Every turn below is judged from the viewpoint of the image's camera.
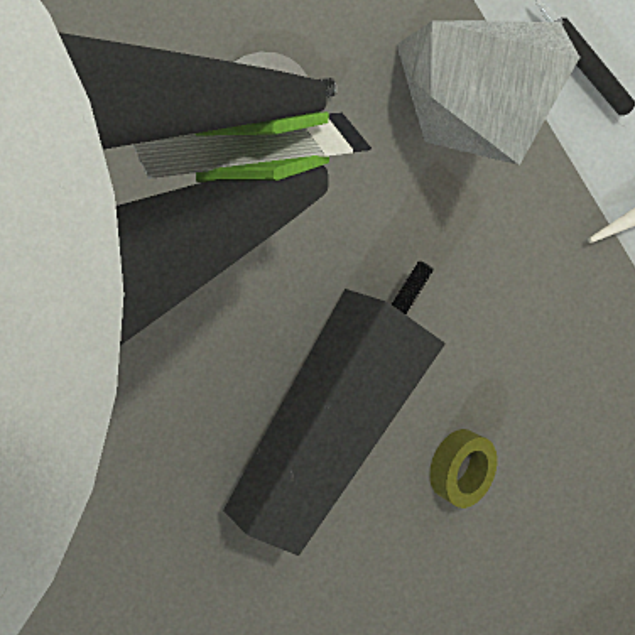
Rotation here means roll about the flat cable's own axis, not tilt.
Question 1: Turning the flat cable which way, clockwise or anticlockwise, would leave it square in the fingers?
Anticlockwise
